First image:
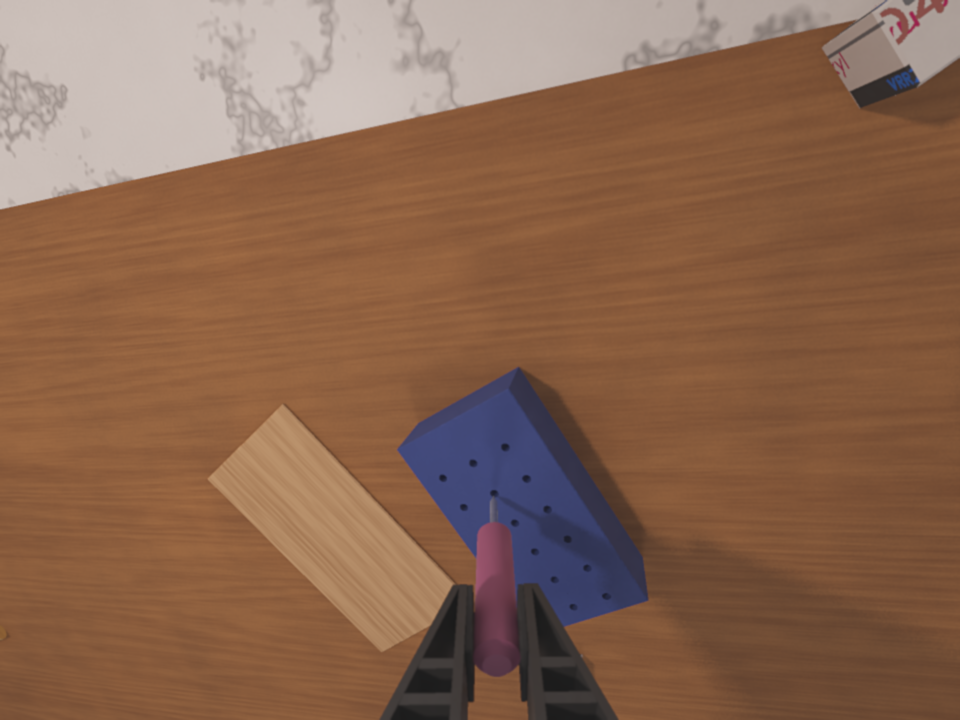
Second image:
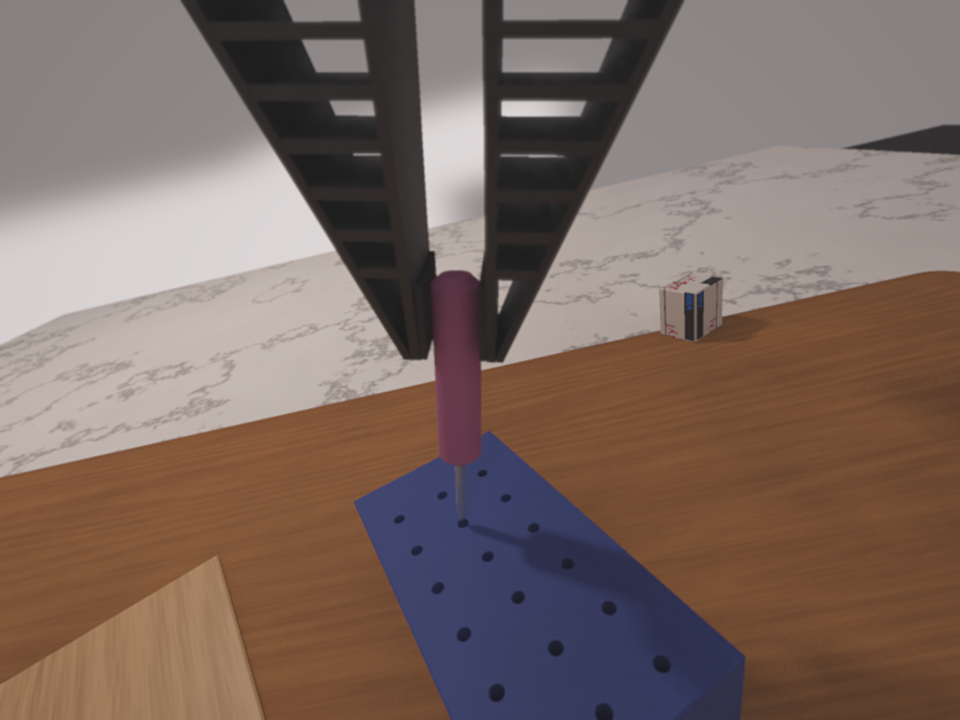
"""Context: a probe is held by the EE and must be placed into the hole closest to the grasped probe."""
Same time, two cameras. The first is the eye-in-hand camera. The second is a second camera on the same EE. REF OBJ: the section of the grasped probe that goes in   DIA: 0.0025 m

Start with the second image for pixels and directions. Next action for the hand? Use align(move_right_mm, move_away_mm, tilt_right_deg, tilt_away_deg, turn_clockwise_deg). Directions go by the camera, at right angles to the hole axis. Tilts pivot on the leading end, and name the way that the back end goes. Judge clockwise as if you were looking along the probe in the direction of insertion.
align(0.0, 0.2, -12, 2, 0)
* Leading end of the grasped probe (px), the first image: (493, 496)
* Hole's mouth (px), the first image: (494, 493)
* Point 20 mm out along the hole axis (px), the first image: (481, 530)
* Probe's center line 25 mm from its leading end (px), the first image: (494, 543)
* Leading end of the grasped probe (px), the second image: (461, 519)
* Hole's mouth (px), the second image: (463, 523)
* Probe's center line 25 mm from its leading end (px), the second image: (459, 440)
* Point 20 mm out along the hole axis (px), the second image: (443, 464)
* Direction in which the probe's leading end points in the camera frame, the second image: [0.00, 0.89, 0.45]
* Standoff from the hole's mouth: 1.5 mm
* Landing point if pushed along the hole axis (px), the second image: (463, 523)
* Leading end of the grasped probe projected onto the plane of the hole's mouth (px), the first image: (494, 494)
